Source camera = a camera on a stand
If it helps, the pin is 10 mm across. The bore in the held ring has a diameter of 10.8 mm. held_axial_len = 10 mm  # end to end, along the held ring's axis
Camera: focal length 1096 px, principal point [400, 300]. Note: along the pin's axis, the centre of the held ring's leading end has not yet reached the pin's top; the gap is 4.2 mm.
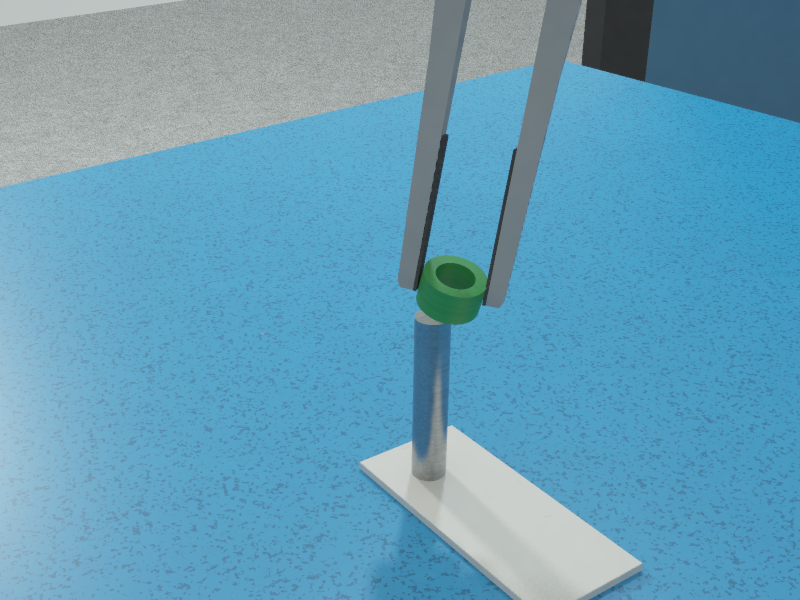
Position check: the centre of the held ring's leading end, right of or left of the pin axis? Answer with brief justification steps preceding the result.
Bottom at [447, 303], pin at [432, 316]
Gap along the axis ≈ 4.2 mm
Pushed straight on, it lands at [446, 317]
Its miss has a component of 13.9 px right
Scale that way ≈ 3.74 px/mm
Offset = 13.9 / 3.74 = 3.7 mm
=> Right

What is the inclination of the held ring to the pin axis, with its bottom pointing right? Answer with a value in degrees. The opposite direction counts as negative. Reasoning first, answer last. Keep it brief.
Bottom at [447, 303]
10 mm back along its center line: [456, 274]
If it were straight, that would be at [448, 269]
The difference has a component of 7.7 px right
At about 3.84 px/mm, that's 7.7 / 3.84 = 2.0 mm
Its top leans asin(2.0 / 10) = 12° that way, so its bottom points left
=> -12

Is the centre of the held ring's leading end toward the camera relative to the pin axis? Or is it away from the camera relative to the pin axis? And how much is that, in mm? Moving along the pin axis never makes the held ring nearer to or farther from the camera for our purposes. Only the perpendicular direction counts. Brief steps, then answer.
Bottom at [447, 303], pin at [432, 316]
Gap along the axis ≈ 4.2 mm
Pushed straight on, it lands at [446, 317]
Its miss has a component of 1.1 px toward the camera
Scale that way ≈ 1.72 px/mm
Offset = 1.1 / 1.72 = 0.6 mm
=> Toward, 0.6 mm

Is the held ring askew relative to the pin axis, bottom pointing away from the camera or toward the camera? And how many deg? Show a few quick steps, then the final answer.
Bottom at [447, 303]
10 mm back along its center line: [456, 274]
If it were straight, that would be at [448, 269]
The difference has a component of 3.5 px toward the camera
At about 1.63 px/mm, that's 3.5 / 1.63 = 2.1 mm
Its top leans asin(2.1 / 10) = 12° that way, so its bottom points away from the camera
=> Away, 12°

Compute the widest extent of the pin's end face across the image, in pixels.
37 px

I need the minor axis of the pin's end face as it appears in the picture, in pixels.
17 px

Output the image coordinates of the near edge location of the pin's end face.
[432, 325]

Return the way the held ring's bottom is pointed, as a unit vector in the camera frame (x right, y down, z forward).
[-0.20, 0.75, 0.63]

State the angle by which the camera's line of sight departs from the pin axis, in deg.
63°

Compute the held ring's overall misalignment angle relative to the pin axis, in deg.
17°
